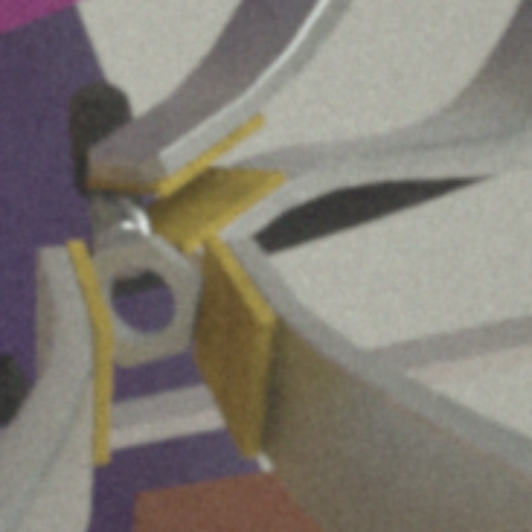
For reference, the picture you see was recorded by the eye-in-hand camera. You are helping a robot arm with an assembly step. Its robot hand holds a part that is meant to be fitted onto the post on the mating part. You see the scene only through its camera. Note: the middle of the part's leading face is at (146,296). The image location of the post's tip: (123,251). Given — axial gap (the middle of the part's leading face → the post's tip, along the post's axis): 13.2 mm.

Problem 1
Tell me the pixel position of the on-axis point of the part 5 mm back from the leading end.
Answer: (138,302)
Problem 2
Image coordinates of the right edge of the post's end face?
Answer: (153,246)
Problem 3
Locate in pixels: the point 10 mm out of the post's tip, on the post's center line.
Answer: (129,285)
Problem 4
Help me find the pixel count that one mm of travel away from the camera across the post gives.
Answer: 6.9
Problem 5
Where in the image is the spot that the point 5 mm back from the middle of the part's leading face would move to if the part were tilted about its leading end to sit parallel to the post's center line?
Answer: (150,316)
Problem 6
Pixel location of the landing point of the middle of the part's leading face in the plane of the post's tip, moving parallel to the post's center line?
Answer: (137,250)
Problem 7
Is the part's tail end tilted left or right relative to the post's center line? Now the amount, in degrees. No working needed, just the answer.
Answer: Left, 12°
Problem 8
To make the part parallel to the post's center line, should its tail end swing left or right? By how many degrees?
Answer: Right, 12°
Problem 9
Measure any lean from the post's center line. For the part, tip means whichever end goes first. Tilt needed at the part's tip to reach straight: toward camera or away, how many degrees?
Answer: Toward, 21°
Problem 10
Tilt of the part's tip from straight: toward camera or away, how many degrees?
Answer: Away, 21°
